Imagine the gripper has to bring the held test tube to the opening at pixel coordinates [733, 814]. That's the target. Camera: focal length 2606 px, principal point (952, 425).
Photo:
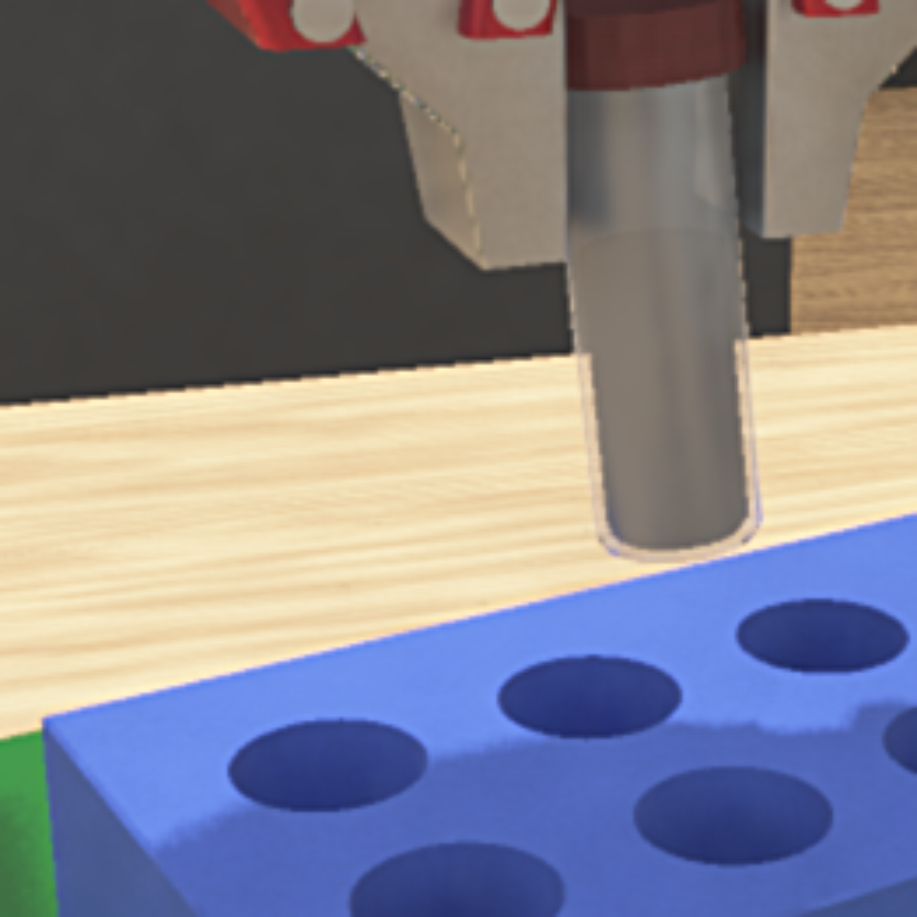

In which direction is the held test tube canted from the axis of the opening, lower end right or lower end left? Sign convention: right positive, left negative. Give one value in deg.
6
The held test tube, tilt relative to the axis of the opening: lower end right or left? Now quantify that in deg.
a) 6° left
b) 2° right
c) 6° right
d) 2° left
c
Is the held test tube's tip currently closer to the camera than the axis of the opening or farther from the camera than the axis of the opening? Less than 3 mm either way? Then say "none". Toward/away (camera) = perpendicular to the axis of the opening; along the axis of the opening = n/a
farther
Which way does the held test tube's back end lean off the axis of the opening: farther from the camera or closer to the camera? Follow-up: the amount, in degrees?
farther, 3°
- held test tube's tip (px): (679, 536)
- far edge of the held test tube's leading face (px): (681, 510)
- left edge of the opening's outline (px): (633, 814)
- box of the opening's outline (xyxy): [633, 766, 833, 865]
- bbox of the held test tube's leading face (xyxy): [604, 509, 754, 563]
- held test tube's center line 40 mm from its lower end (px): (637, 83)
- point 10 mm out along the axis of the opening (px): (735, 708)
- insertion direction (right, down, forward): [-0.05, 0.93, 0.36]
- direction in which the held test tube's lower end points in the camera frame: [0.06, 0.95, 0.32]
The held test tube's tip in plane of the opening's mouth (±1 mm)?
no
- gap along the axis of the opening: 19 mm
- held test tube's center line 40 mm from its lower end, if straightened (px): (683, 87)
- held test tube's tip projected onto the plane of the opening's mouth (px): (677, 733)
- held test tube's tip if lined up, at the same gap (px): (737, 607)
